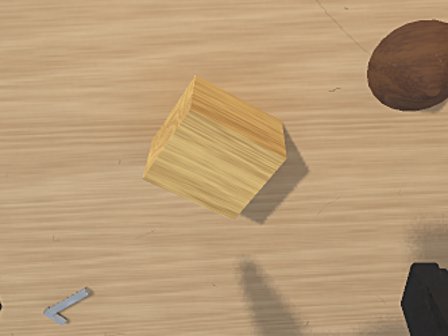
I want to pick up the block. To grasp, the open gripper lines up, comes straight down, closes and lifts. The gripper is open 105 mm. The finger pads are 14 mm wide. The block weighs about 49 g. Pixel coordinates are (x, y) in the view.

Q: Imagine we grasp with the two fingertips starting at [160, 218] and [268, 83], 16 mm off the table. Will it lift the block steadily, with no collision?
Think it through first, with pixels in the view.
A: Way in: clear.
The fingers overlap it by 16 mm from their tips.
Width at the pads: 47 mm
Once gripped, the pads press on it head-on.
Weight: about 49 g
Center of mass: [215, 149], 0 mm horizontally from the middle of where it's gripped
The pads can hold that.
Answer: Yes
